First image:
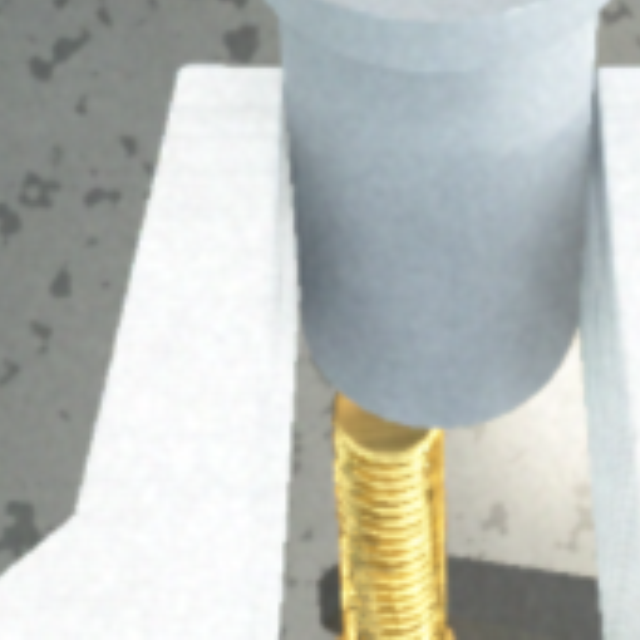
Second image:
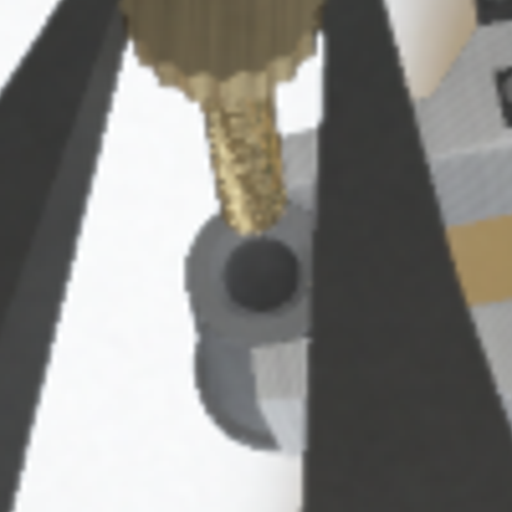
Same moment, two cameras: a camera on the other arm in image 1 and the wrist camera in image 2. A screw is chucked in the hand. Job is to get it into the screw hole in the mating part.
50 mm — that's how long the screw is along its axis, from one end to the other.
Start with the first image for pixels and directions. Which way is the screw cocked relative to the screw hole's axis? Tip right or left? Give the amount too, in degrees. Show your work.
Tip at (387, 405)
20 mm back along its center line: (393, 568)
If it were straight, that would be at (393, 568)
The difference has a component of 0.0 px left
At about 13.26 px/mm, that's 0.0 / 13.26 = 0.0 mm
Its rear end leans asin(0.0 / 20) = 0° that way
=> 0°
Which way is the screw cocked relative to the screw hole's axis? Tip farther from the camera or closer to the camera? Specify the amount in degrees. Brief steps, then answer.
Tip at (387, 405)
20 mm back along its center line: (393, 568)
If it were straight, that would be at (393, 568)
The difference has a component of 0.0 px closer to the camera
At about 13.29 px/mm, that's 0.0 / 13.29 = 0.0 mm
Its rear end leans asin(0.0 / 20) = 0° that way
=> 0°
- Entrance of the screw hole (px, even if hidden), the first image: (439, 303)
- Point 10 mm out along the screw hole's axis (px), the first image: (440, 397)
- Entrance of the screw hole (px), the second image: (261, 268)
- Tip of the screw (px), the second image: (252, 202)
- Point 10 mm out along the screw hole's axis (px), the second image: (256, 235)
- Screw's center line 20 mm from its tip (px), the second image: (241, 125)
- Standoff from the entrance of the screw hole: 10.9 mm
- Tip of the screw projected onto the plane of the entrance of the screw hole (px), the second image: (257, 239)
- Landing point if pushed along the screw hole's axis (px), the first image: (384, 303)
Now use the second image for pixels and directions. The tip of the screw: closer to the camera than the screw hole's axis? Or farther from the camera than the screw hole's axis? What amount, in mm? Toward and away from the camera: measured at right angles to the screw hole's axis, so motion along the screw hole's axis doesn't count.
3.6 mm farther
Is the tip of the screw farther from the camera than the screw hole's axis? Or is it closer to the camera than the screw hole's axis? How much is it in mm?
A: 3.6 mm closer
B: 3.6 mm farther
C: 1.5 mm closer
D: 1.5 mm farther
B
